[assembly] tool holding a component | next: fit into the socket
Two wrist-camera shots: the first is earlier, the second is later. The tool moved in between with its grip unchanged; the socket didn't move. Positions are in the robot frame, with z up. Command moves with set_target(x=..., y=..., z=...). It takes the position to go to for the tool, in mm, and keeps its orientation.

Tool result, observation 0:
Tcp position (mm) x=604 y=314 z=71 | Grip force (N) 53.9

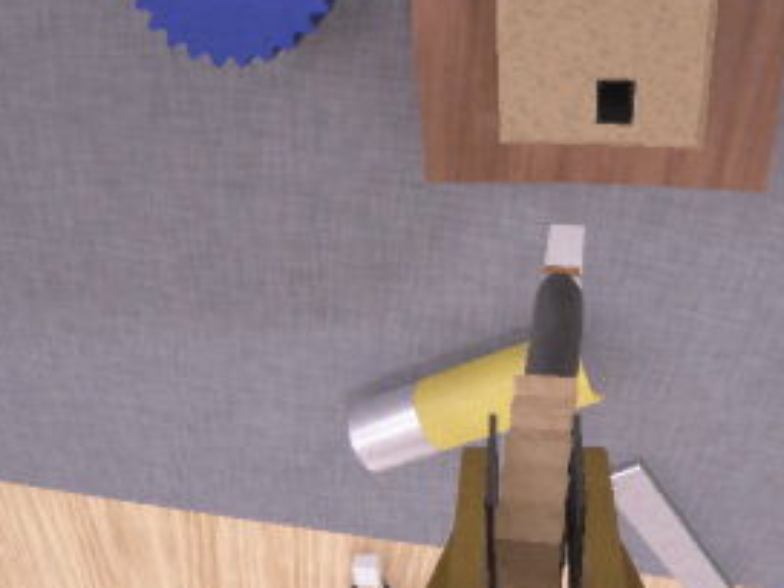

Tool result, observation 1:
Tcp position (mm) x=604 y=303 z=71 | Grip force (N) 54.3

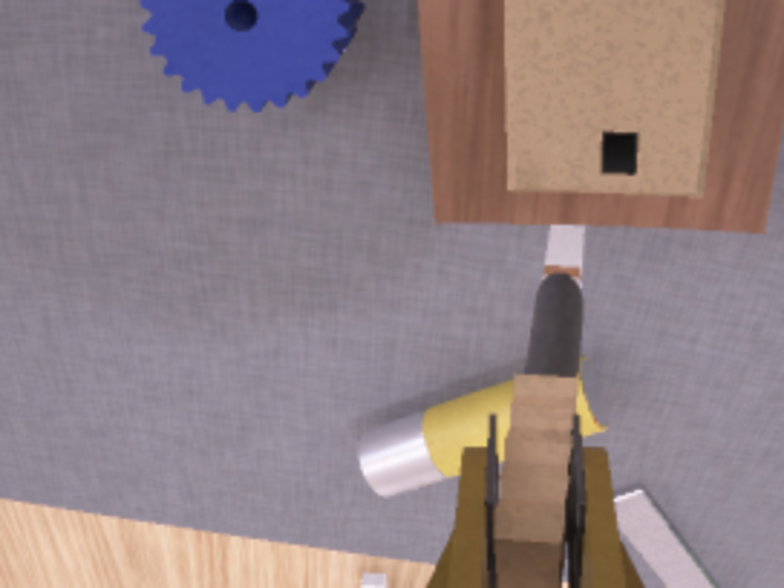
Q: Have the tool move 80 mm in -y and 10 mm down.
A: set_target(x=604, y=223, z=61)

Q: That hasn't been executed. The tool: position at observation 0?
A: x=604 y=314 z=71

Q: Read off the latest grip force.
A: 54.3 N
